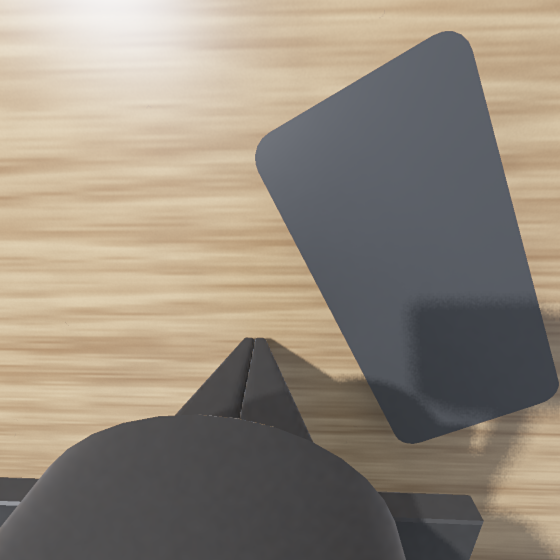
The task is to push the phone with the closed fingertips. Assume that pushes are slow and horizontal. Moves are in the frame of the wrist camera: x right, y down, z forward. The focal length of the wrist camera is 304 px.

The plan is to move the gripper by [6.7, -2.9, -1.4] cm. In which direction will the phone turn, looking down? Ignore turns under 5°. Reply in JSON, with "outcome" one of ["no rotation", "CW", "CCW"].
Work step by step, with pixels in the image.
The push goes from [255, 349] to [418, 286].
In the image, it goes mostly right.
The center of mass is at [420, 283].
The push's line passes through the center of mass.
Pushing right, through the center of mass, slides it with almost no turn.
Answer: {"outcome": "no rotation"}

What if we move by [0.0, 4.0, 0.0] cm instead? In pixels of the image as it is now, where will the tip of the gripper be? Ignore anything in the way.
[255, 438]

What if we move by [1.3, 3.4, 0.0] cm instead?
[284, 424]

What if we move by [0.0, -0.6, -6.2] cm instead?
[235, 384]
